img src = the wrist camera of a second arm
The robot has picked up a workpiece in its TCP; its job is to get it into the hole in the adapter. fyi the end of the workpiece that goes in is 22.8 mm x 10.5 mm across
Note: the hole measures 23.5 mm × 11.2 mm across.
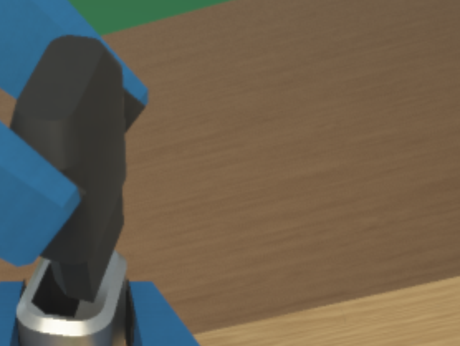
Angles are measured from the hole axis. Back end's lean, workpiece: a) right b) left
b

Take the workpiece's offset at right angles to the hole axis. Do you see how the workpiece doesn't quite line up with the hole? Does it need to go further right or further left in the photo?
It needs to go further left.

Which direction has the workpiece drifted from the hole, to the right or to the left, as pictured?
It has drifted to the right.

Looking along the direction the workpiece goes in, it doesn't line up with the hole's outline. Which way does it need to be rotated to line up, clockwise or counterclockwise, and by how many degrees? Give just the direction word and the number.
counterclockwise 8

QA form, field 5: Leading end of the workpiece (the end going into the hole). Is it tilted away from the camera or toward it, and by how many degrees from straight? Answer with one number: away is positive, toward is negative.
21°

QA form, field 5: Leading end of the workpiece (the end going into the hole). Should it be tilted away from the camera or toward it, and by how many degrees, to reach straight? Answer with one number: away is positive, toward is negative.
-21°
